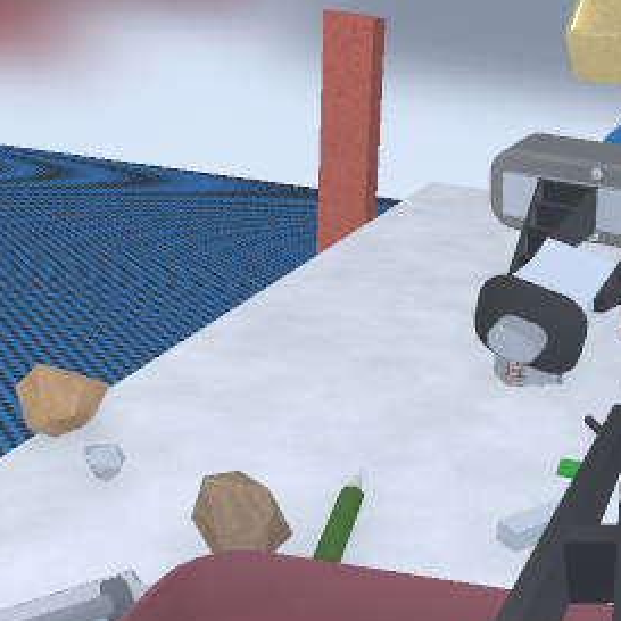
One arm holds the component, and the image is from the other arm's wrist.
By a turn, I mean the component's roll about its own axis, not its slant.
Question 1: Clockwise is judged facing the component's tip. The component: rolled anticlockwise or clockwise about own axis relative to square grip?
Clockwise
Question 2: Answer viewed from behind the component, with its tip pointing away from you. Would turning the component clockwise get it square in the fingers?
Yes
